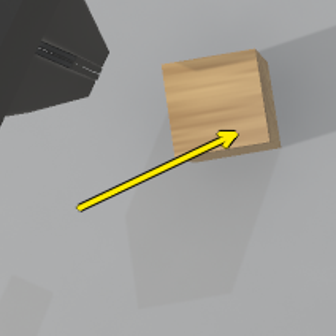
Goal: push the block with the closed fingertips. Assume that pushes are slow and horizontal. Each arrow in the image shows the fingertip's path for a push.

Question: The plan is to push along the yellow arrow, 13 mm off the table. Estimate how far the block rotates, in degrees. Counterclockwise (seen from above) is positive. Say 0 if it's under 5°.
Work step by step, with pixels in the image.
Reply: The push goes from (79, 207) to (234, 134).
In the image, it goes mostly right.
The center of mass is at (223, 107).
The push's line passes below the center of mass.
Pushing right, below the center of mass, turns it counterclockwise.
Answer: 48
